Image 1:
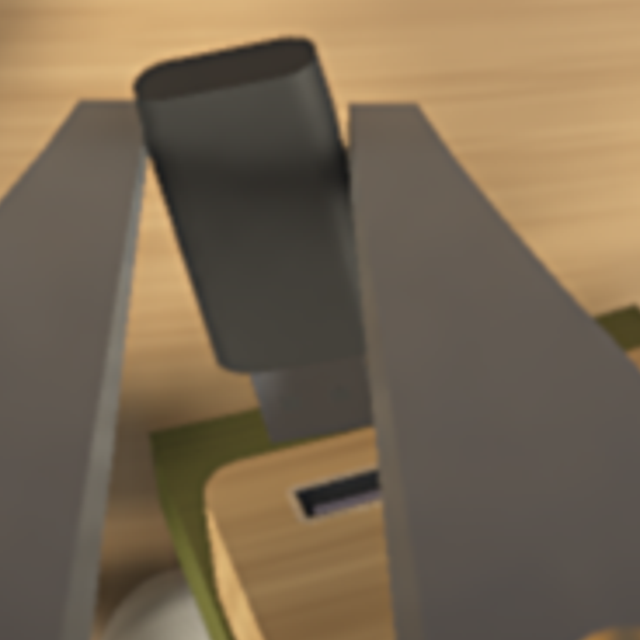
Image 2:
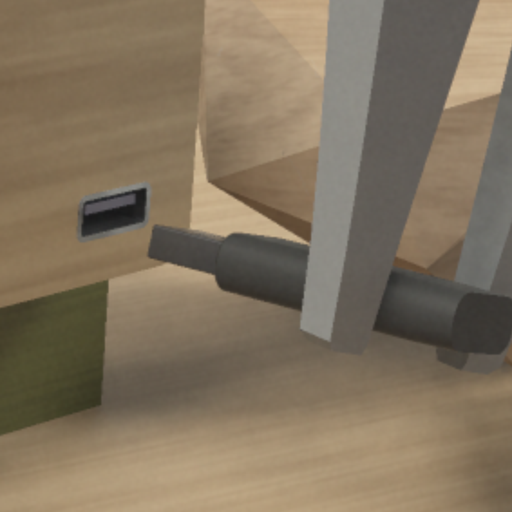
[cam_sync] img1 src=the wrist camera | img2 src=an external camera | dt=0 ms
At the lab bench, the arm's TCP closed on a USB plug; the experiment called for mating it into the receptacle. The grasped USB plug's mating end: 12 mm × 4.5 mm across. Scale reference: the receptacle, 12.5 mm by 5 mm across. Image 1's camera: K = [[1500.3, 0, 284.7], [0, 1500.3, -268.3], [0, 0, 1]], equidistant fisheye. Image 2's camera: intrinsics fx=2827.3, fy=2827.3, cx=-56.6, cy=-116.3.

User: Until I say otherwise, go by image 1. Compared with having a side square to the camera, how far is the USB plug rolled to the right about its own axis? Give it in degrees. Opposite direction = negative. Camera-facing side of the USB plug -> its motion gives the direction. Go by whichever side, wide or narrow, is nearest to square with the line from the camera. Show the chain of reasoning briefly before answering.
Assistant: Across its tip, its midline runs from (271, 430) to (380, 411)
Square to the camera, that would run from (272, 436) to (379, 406)
So it's rolled about 8° to the left
So: -8
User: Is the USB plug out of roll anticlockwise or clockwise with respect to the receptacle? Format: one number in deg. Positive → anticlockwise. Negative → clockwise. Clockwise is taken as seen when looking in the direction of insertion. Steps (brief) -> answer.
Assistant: Across its tip, its midline runs from (271, 430) to (380, 411)
Matched to the receptacle, that would run from (273, 441) to (377, 401)
So it's rolled about 16° clockwise
So: -16
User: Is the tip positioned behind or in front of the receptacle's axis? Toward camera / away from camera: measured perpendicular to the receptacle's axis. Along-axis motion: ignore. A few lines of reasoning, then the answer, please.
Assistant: Image 1: tip at (325, 421), receptacle at (353, 490)
Image 2: tip at (172, 243), receptacle at (114, 211)
Let g be the gap along the axis, d the offset away from image 1's camera, and s the offset to the right in image 1
s ≈ -2.5 mm
In image 1 it looks 7.9 mm out along the axis: 0.72 g + 0.69 d + 0.01 s = 7.9
In image 2 it looks 1.4 mm across the axis (down is positive): 0.99 d + 0.11 s = 1.4
Solving: g = 9.4 mm, d = 1.7 mm
So: behind
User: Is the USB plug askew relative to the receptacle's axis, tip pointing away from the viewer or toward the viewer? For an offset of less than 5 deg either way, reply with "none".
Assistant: none
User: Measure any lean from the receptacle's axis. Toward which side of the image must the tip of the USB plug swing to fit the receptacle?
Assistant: Left
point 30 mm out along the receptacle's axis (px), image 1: (339, 277)
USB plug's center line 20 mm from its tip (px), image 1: (285, 285)
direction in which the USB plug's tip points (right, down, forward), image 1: [0.22, 0.93, 0.30]
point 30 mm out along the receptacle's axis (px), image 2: (282, 270)
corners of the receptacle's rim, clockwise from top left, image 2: (82, 201), (147, 186), (144, 221), (80, 237)
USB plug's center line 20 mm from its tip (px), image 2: (300, 276)
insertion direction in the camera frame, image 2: [-0.67, -0.17, 0.72]
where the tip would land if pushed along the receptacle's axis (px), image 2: (122, 225)
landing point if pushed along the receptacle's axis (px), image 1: (330, 482)
